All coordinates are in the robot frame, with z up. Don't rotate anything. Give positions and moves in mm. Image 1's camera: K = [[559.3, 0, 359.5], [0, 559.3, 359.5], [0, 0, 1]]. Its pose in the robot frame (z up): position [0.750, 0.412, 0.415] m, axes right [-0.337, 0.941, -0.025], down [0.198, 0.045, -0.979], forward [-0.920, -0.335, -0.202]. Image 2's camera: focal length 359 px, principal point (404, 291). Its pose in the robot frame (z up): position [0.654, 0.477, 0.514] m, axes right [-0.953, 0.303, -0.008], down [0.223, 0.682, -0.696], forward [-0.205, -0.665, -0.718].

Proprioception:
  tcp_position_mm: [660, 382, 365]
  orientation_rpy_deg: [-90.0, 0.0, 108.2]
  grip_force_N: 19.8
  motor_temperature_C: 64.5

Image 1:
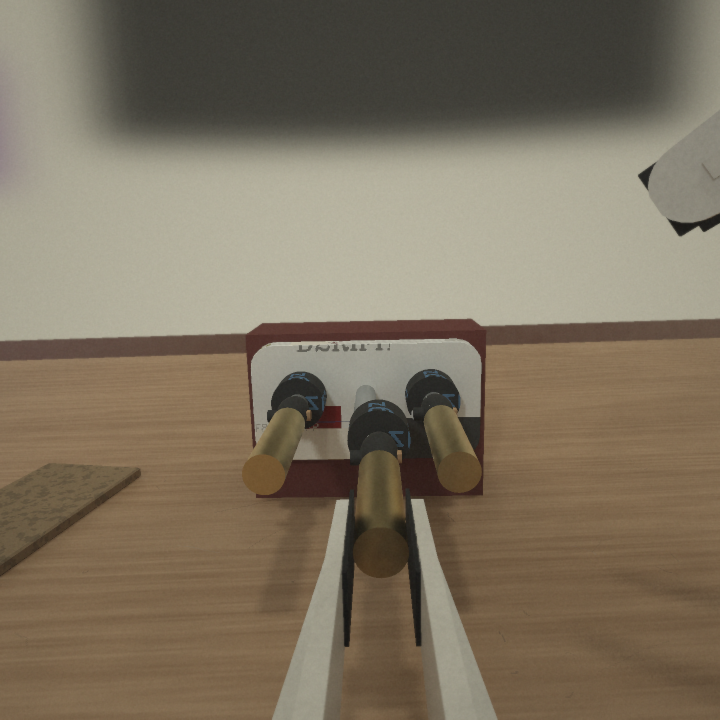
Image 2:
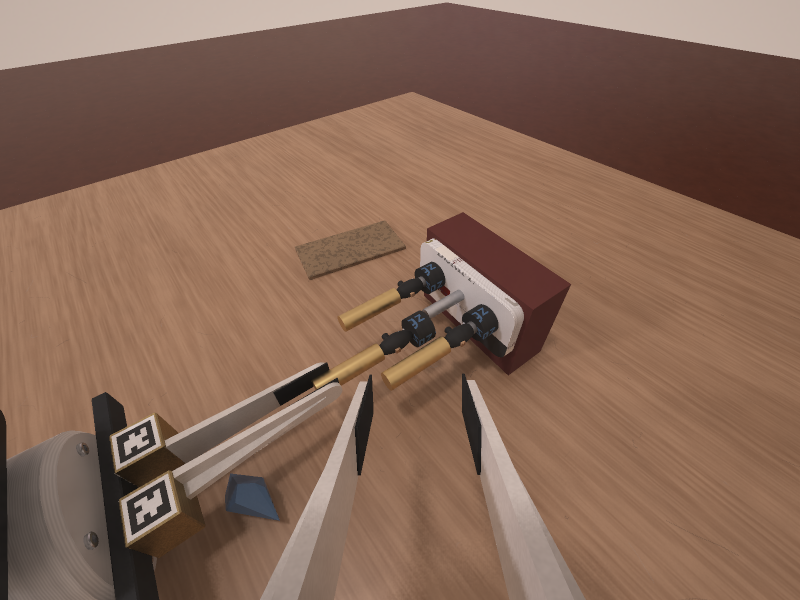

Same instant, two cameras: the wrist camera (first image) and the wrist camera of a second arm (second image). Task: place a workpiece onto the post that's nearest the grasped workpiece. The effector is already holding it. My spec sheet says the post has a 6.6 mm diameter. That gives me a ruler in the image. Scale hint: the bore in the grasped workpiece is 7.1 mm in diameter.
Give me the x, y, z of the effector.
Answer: [660, 382, 365]
